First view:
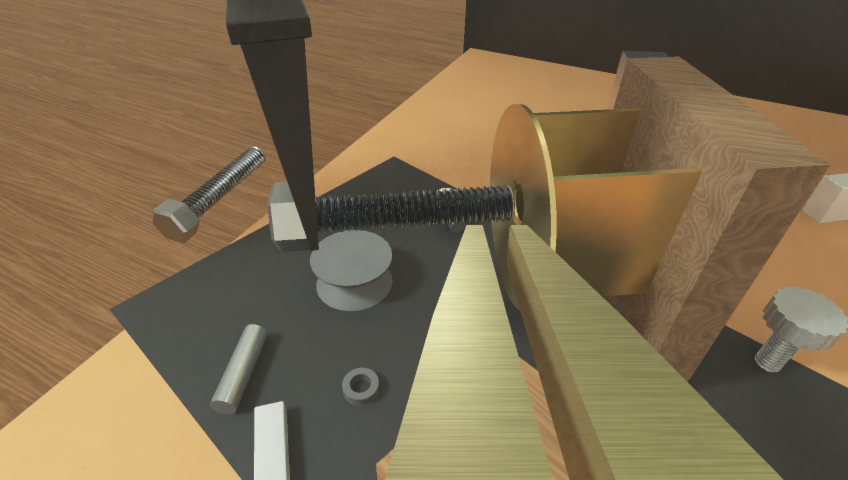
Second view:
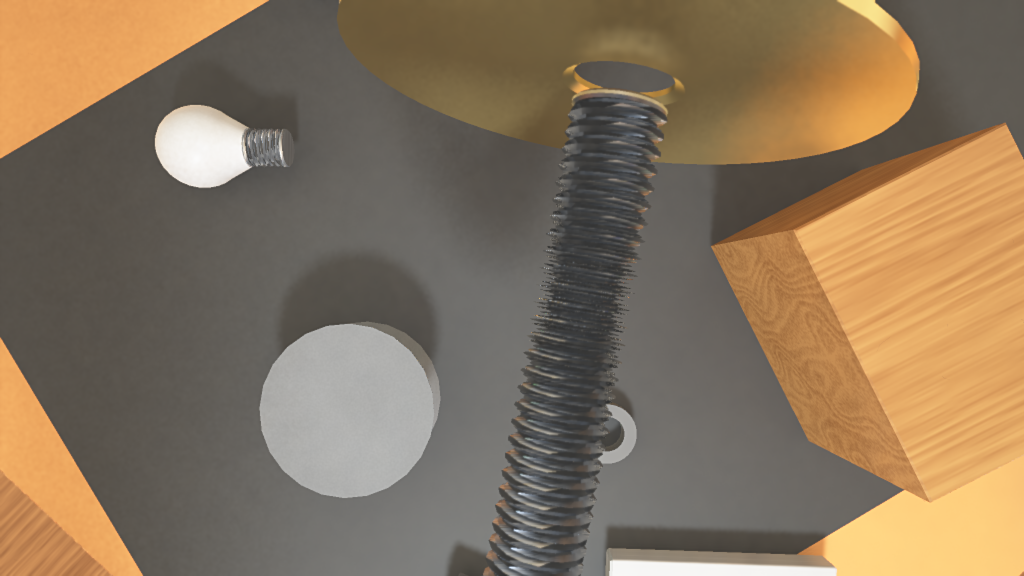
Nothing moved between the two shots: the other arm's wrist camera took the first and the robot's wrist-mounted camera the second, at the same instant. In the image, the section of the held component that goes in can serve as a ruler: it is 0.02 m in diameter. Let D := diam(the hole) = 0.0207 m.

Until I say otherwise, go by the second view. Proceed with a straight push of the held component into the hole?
Yes. It's lined up and straight, so push it straight in.
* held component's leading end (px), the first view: x=510, y=203
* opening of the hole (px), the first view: x=516, y=202
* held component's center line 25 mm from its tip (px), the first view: x=463, y=205
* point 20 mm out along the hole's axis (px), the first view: x=480, y=204
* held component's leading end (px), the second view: x=619, y=104
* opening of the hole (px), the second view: x=622, y=86
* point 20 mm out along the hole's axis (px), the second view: x=604, y=183
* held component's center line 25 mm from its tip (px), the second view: x=597, y=226
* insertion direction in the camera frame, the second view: [0.18, -0.98, 0.00]
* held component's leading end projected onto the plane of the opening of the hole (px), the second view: x=623, y=85
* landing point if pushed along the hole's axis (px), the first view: x=516, y=202
